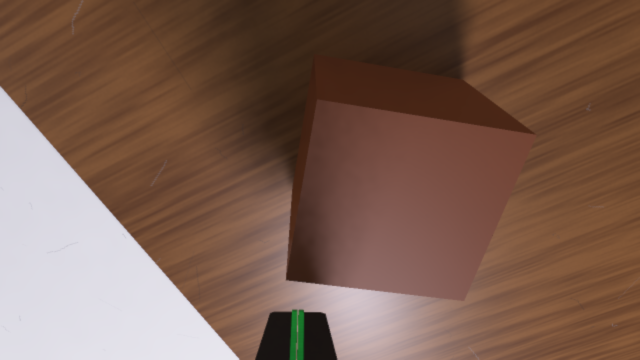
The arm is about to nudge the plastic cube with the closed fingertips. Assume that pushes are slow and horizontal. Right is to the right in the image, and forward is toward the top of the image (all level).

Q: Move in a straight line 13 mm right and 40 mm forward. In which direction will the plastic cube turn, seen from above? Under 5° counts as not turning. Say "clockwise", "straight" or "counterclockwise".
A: clockwise

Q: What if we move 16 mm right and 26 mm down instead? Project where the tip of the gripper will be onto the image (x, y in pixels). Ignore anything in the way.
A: (346, 265)

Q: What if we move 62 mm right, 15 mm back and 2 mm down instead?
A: (497, 349)

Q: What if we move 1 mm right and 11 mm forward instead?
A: (301, 293)
